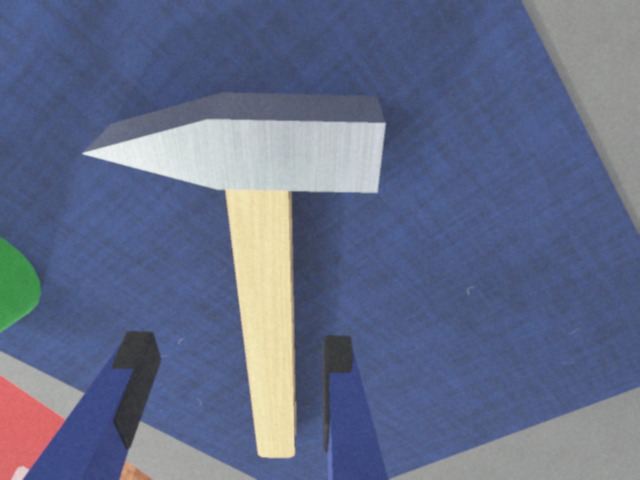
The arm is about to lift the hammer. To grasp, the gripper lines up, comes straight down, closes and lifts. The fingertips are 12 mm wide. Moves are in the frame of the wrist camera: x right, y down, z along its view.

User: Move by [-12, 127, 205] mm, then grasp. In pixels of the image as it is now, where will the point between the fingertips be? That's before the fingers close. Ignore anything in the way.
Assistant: [273, 445]

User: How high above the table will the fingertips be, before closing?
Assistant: 10 mm

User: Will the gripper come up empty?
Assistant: Yes

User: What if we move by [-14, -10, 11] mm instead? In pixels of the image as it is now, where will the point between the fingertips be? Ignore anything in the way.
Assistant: [205, 311]

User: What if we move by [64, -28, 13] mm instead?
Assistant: [433, 258]

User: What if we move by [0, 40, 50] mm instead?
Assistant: [262, 411]

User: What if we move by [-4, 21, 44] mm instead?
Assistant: [250, 371]

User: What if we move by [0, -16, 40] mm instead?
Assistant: [258, 284]

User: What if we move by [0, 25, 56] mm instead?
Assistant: [263, 371]

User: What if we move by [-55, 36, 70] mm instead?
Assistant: [152, 386]
